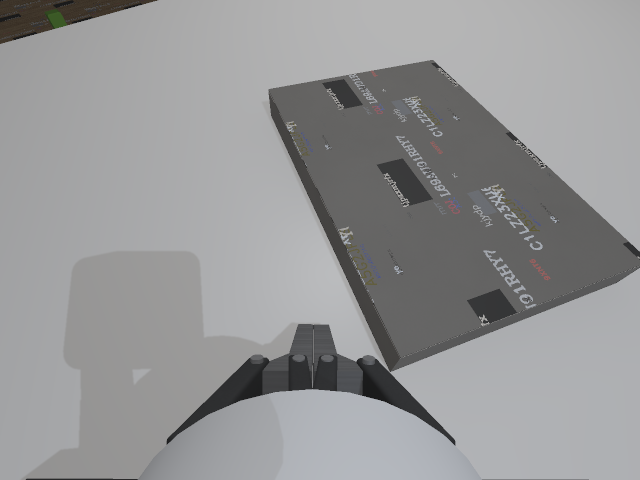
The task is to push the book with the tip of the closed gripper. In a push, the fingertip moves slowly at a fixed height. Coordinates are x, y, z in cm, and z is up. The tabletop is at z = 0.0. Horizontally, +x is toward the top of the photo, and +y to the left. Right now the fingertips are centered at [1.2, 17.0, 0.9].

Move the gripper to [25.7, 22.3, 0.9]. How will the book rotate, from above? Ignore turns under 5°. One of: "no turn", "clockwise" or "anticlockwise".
no turn

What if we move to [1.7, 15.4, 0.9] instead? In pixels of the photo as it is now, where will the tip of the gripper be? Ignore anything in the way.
[345, 325]

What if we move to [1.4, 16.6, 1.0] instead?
[322, 329]
